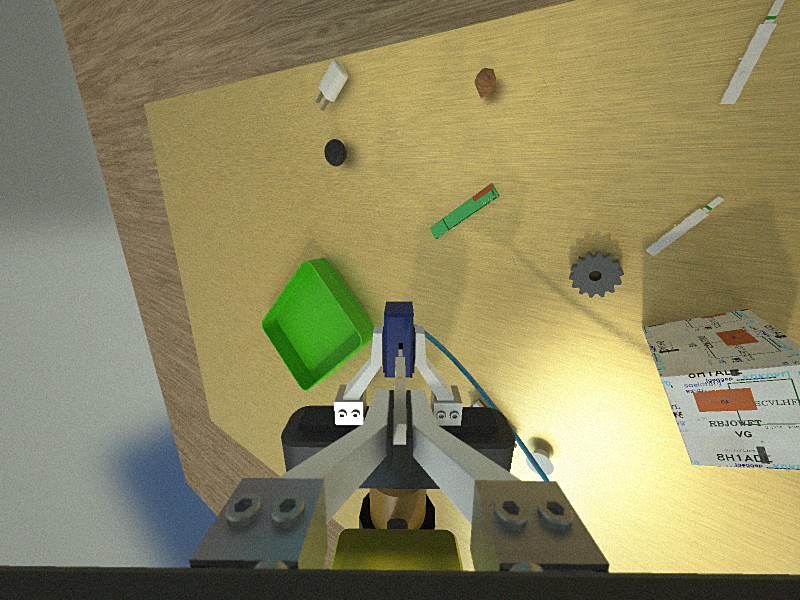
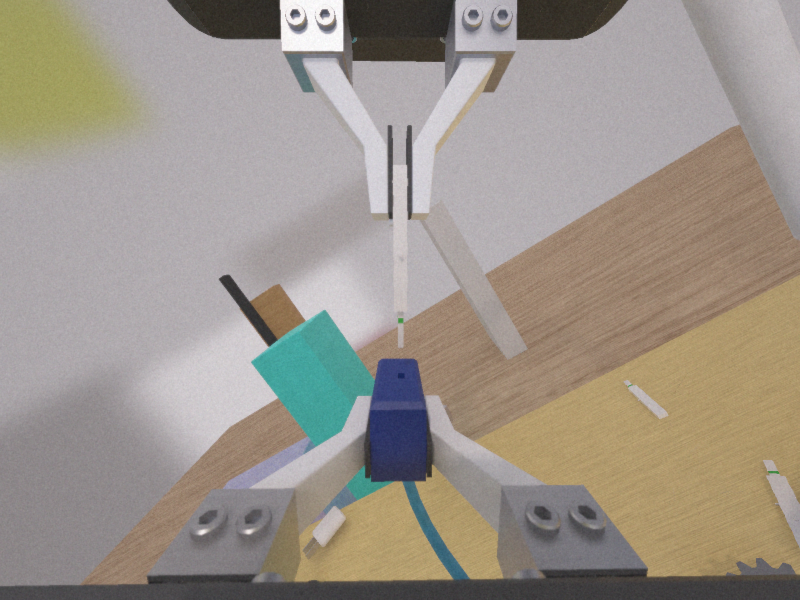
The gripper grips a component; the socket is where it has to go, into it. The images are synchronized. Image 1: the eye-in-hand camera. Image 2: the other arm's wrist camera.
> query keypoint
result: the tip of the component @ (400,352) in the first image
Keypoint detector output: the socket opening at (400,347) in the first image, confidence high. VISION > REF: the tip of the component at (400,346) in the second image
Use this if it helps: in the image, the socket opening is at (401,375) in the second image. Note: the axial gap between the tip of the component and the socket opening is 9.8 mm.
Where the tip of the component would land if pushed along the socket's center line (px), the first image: (400,344)
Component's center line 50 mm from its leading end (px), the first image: (399,420)
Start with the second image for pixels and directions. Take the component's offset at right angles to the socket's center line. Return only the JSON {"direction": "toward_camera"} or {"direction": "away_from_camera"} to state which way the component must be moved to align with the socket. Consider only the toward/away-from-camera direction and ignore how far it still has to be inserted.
{"direction": "toward_camera"}
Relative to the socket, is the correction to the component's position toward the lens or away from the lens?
Toward the lens
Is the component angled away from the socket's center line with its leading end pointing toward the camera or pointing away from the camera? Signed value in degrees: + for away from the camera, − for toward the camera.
0
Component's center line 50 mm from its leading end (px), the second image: (399,191)
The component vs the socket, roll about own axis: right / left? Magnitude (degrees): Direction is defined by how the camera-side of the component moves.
Can't tell exactly from this view: somewhere between 9 degrees left and 22 degrees right. A closer look or another angle would help.
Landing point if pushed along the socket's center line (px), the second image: (400,373)
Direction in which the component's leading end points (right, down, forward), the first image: [0.01, -0.28, 0.96]
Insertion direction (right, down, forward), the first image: [0.01, -0.28, 0.96]
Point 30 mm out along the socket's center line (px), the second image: (400,286)
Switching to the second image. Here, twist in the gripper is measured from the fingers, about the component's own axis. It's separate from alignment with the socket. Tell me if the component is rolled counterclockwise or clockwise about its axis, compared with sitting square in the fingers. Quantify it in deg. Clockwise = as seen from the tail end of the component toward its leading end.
Can't tell exactly from this view: somewhere between 25 degrees clockwise and 6 degrees counterclockwise. I'd look again from closer, or from another side.
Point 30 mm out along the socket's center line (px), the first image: (400,377)
